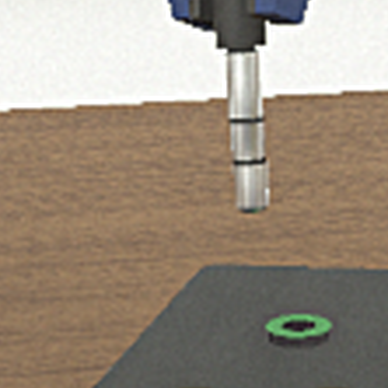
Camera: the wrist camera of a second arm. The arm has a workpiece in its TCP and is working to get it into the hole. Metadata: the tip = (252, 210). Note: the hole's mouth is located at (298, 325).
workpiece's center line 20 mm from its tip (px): (245, 102)
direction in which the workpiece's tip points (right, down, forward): [0.07, 0.95, 0.31]
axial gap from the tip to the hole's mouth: 23 mm
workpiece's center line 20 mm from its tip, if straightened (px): (248, 103)
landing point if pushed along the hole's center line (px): (256, 323)

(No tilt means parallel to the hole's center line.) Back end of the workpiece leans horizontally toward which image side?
Left

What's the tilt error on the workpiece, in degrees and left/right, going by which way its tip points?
2° right
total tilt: 3°
